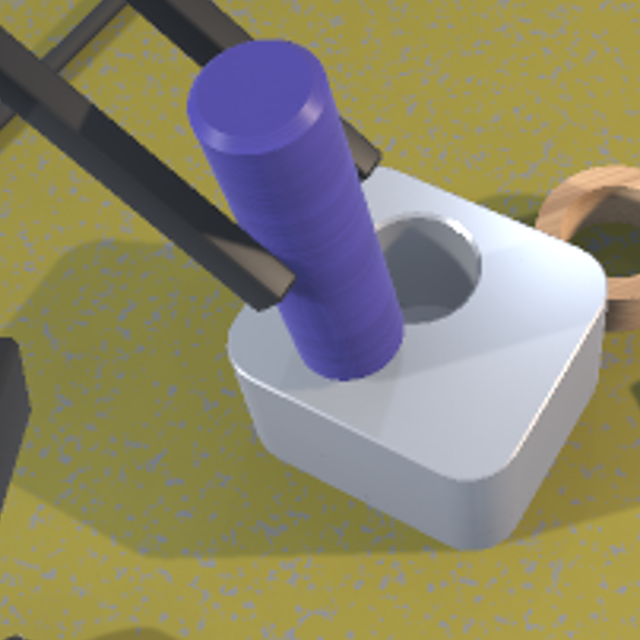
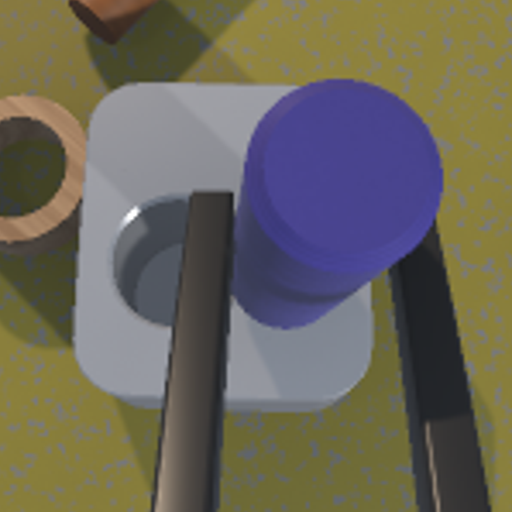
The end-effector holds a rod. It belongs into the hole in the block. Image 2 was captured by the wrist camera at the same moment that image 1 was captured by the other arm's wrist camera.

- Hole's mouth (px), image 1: (415, 266)
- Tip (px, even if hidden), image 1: (351, 336)
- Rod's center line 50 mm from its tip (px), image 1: (298, 200)
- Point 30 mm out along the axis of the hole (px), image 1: (405, 183)
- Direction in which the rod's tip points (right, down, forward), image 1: [0.17, 0.44, 0.88]
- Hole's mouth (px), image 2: (176, 261)
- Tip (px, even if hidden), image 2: (285, 273)
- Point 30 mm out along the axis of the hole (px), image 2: (161, 221)
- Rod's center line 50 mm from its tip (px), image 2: (314, 224)
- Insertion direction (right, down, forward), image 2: [-0.03, 0.26, 0.97]
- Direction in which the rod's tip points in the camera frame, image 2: [-0.09, 0.19, 0.98]
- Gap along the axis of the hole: 2 mm
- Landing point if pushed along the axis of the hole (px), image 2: (284, 275)
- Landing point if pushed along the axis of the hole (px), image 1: (352, 341)
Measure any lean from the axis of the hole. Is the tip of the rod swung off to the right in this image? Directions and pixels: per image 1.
Yes.
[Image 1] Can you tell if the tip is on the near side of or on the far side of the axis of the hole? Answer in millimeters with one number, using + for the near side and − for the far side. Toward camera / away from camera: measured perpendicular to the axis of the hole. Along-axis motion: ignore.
16
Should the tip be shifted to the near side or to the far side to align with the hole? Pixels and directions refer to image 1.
Far side
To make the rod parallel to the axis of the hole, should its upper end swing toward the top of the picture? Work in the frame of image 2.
Yes
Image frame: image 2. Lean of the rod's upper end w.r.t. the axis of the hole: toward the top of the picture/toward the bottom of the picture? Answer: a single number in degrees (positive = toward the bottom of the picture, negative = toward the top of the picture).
4
